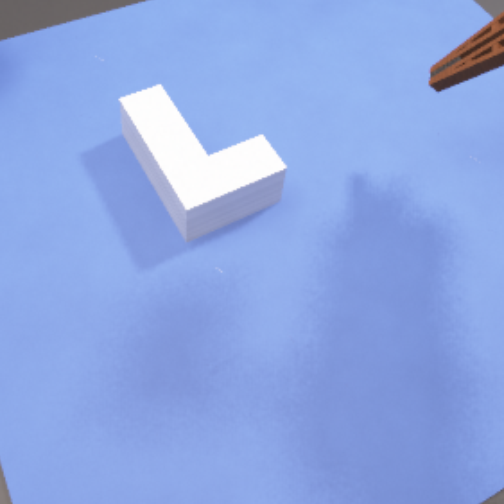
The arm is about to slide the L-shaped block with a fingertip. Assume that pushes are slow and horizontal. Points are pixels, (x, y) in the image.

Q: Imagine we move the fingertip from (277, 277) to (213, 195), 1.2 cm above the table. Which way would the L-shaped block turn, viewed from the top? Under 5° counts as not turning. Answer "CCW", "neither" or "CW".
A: neither
